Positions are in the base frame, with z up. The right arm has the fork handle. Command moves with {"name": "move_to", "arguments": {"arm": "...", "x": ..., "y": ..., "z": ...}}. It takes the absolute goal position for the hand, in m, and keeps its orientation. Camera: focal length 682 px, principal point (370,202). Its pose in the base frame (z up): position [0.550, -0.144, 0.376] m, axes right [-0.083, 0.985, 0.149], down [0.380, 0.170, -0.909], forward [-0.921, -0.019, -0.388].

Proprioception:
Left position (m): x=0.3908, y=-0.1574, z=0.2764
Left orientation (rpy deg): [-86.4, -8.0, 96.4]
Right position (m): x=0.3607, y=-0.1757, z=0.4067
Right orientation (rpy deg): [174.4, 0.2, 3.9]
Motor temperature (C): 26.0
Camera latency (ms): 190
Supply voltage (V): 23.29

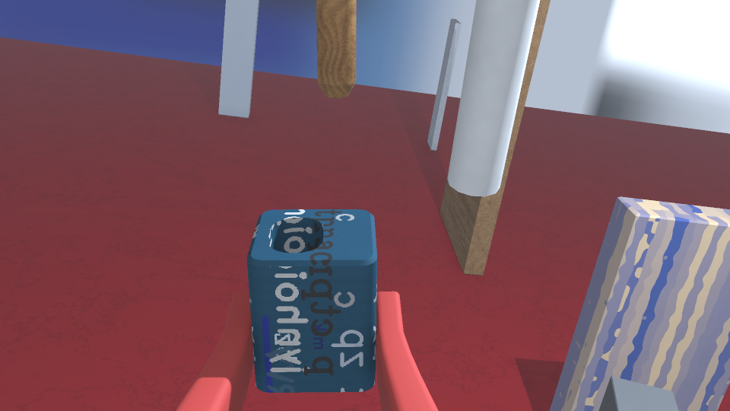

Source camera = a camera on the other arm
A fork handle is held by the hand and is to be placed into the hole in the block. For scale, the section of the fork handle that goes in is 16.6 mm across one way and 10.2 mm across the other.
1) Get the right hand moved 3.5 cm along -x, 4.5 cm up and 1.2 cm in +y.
{"name": "move_to", "arguments": {"arm": "right", "x": 0.3257, "y": -0.1637, "z": 0.4517}}

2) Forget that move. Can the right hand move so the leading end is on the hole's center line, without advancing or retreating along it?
{"name": "move_to", "arguments": {"arm": "right", "x": 0.3932, "y": -0.1819, "z": 0.4051}}
